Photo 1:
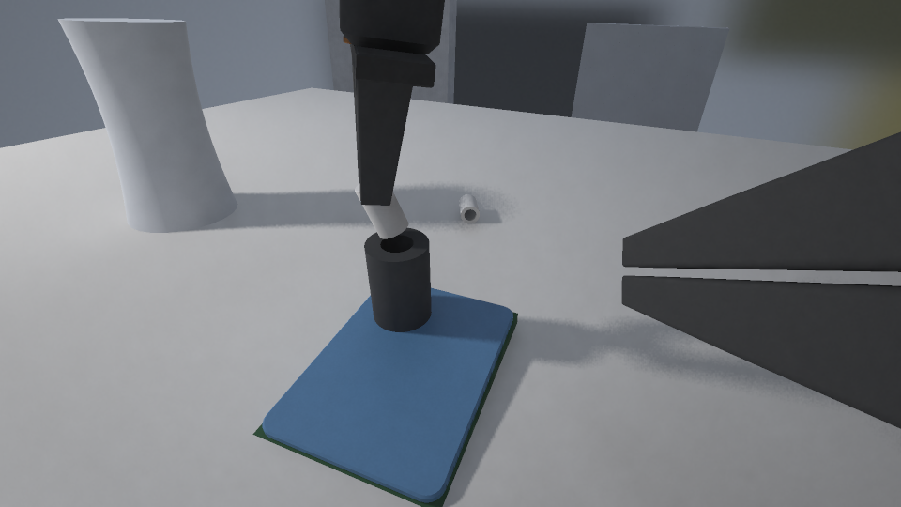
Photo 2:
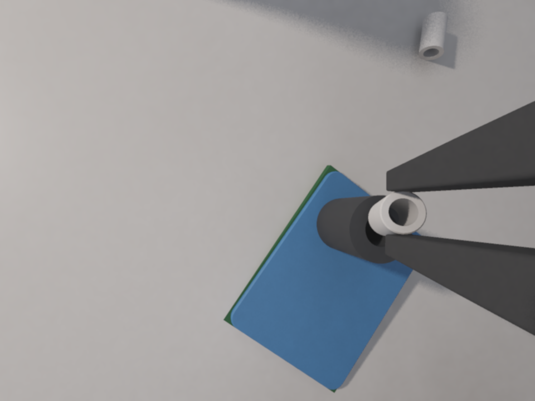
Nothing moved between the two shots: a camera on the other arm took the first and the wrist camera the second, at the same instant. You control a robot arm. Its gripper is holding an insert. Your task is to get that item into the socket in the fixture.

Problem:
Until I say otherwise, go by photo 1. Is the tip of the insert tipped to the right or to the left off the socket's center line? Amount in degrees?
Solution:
21 degrees right
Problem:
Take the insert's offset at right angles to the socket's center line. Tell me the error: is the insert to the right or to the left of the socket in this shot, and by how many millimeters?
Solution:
To the left, 0.7 millimeters
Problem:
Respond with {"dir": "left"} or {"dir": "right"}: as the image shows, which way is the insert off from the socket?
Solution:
{"dir": "left"}
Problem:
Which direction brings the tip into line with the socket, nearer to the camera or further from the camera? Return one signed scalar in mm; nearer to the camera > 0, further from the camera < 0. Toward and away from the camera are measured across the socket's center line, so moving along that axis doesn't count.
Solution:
4.5
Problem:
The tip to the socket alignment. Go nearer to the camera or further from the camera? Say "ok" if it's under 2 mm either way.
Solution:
nearer
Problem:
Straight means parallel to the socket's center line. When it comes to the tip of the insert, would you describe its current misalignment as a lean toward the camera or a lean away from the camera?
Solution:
Toward
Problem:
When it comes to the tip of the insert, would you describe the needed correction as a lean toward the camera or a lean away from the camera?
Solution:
Away
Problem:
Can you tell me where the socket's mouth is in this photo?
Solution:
(397, 243)
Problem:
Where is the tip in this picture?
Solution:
(394, 229)
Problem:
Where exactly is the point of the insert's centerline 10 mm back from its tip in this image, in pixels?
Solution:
(383, 209)
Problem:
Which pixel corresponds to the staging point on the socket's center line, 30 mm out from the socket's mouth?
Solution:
(391, 175)
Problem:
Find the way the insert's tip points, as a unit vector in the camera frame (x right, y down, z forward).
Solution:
[0.36, 0.79, 0.49]
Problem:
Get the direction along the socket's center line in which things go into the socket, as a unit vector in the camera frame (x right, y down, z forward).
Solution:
[0.00, 0.83, 0.56]
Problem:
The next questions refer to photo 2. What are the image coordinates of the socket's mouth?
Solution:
(381, 229)
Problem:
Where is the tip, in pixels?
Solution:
(386, 218)
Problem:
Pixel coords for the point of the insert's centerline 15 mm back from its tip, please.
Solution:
(397, 214)
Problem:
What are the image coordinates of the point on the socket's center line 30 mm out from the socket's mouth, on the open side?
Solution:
(439, 236)
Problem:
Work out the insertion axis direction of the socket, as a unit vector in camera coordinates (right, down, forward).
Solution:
[-0.17, 0.03, 0.99]
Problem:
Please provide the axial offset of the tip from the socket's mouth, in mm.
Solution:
4.2
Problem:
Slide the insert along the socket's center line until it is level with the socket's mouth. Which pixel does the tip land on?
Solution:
(380, 217)
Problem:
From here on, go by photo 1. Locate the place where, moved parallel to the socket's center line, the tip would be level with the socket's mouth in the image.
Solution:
(394, 238)
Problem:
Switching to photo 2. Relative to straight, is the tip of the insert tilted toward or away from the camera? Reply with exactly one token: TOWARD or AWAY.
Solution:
AWAY
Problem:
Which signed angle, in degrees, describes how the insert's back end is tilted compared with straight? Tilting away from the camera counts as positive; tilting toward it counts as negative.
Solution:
-21°
